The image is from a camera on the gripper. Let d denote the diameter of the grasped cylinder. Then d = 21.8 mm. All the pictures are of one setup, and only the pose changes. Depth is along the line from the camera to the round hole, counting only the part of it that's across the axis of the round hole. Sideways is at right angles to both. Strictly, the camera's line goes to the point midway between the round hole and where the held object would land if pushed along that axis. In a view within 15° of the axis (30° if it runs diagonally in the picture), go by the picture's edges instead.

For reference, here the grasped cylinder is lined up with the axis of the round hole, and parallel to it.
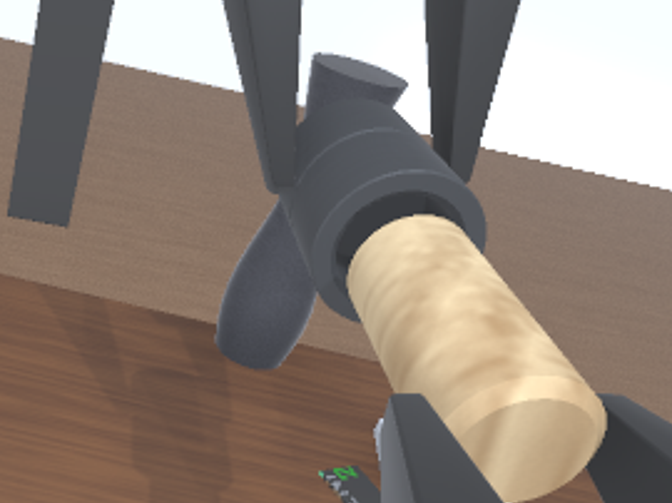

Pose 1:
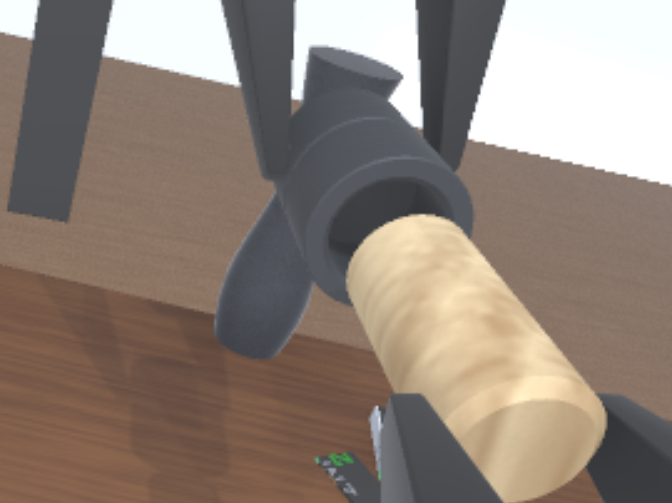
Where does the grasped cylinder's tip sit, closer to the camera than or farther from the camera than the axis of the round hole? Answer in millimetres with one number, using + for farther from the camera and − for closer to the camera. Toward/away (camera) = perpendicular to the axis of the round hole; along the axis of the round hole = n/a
0.0

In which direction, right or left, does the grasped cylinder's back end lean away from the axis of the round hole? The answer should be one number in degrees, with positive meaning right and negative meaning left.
0

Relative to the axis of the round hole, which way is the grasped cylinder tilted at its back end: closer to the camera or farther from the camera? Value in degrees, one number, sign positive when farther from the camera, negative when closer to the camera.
0

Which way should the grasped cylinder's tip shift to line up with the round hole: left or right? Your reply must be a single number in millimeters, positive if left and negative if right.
0.0

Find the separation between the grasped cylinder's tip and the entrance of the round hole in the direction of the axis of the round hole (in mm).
11.5 mm

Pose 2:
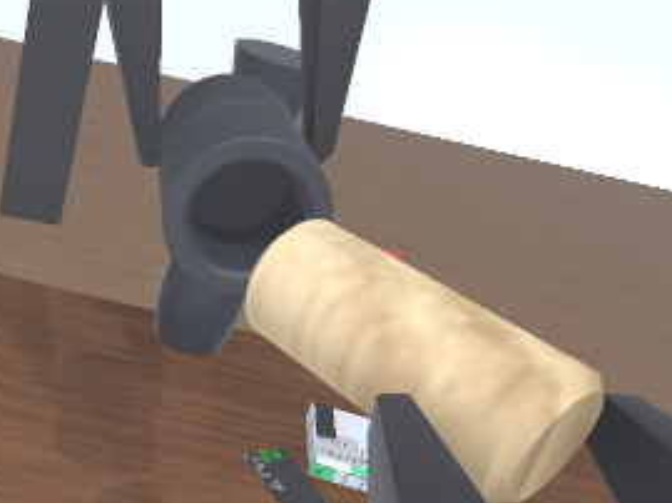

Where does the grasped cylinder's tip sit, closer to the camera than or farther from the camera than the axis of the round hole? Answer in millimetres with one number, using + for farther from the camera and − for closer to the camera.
3.3

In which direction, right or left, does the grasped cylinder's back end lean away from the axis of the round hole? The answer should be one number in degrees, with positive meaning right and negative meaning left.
29

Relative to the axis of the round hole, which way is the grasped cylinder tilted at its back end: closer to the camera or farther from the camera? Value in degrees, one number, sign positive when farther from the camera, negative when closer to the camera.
17

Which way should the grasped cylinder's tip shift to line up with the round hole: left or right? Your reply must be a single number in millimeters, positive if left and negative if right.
3.8

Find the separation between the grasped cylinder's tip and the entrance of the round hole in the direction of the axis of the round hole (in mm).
17.5 mm

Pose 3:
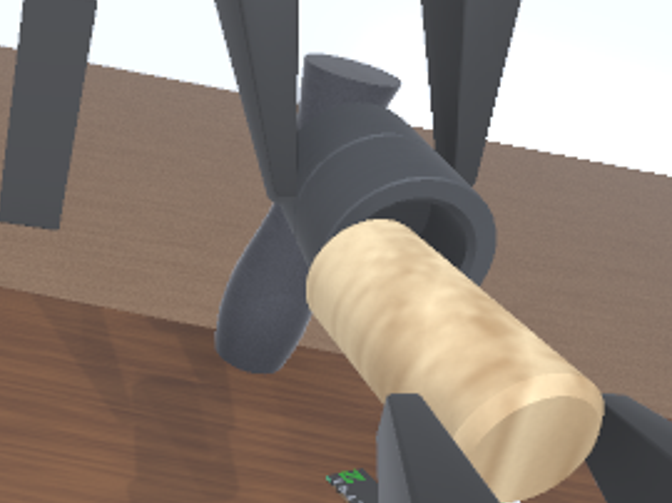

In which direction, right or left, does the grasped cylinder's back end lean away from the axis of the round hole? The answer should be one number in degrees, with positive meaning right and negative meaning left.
8

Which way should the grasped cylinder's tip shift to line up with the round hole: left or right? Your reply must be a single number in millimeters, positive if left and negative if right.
-7.7

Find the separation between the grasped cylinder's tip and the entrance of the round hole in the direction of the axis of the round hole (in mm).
2.1 mm
